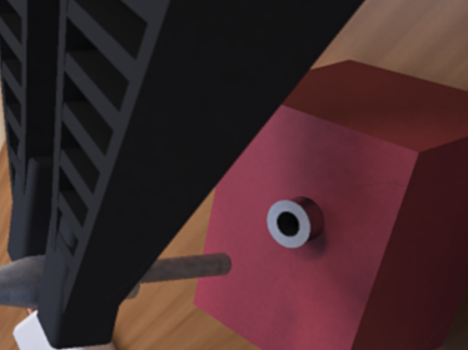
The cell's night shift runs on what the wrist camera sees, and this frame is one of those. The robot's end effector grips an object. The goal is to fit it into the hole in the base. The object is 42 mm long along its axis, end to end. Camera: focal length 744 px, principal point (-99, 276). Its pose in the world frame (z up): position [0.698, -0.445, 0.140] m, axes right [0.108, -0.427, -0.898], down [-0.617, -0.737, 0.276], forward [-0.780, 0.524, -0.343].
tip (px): (227, 263)
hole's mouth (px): (288, 224)
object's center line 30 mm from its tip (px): (61, 280)
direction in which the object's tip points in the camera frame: [0.99, -0.10, 0.12]
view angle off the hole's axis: 43°
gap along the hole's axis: 10 mm
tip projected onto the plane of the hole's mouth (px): (268, 248)
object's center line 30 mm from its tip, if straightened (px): (87, 314)
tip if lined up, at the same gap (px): (245, 239)
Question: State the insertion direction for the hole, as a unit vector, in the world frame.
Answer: [0.00, 0.00, -1.00]
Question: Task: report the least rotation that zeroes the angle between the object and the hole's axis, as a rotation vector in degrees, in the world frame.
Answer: [17, 4, 0]
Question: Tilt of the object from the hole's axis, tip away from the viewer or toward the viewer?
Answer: toward
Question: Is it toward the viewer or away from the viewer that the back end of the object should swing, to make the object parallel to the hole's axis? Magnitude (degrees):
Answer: toward, 11°
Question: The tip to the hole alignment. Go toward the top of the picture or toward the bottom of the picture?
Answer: up
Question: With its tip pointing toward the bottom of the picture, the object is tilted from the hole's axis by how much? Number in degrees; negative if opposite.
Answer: 13
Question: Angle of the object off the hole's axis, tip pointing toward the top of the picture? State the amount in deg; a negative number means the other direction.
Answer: -13
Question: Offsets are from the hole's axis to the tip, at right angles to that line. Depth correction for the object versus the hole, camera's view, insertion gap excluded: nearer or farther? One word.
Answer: nearer
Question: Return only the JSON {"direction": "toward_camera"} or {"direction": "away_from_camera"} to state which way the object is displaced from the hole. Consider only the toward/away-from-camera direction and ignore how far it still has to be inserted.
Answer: {"direction": "away_from_camera"}
